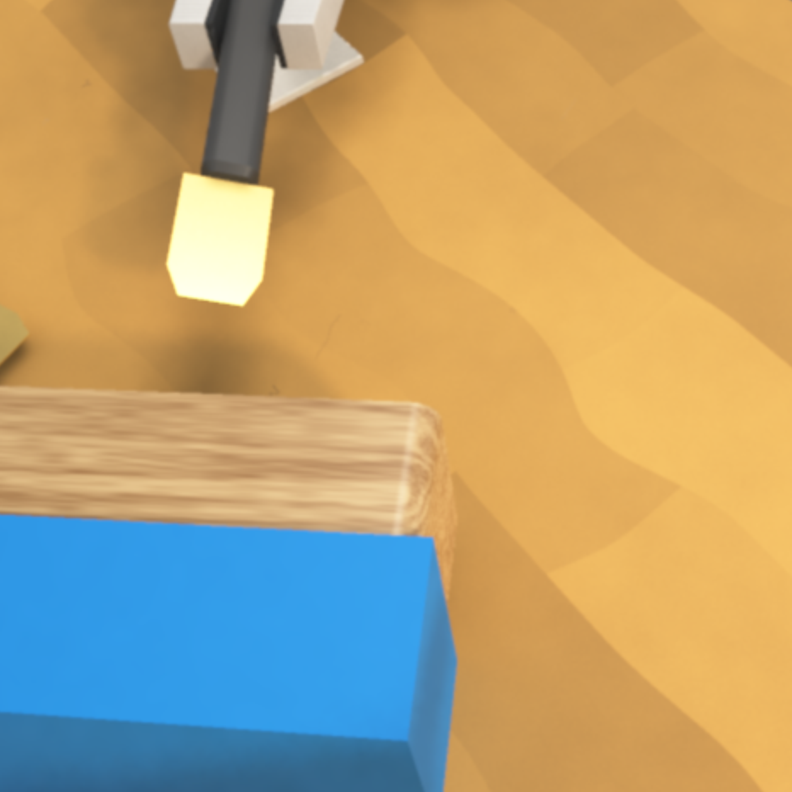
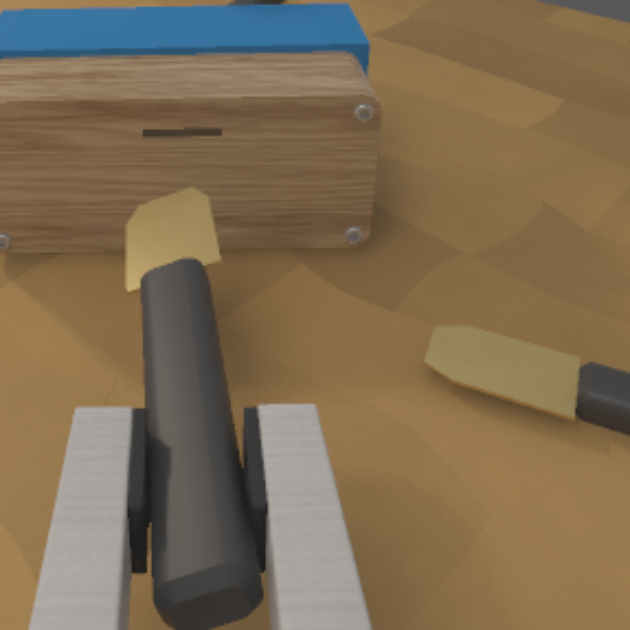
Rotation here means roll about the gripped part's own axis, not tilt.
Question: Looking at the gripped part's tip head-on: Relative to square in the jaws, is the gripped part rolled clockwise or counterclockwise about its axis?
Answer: clockwise
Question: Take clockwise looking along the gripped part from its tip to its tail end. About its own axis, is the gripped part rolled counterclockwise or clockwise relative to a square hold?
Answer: clockwise
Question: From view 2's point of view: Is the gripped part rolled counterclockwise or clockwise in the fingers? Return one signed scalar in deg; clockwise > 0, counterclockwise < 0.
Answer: -19
